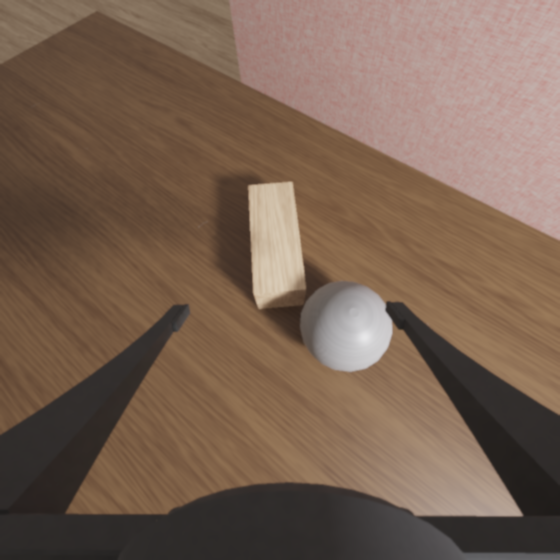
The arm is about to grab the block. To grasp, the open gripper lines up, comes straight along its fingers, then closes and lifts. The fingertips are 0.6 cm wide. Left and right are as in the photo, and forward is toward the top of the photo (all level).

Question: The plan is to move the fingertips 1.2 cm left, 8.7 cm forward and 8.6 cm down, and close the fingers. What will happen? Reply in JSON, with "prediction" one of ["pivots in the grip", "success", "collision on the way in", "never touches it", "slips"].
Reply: {"prediction": "success"}
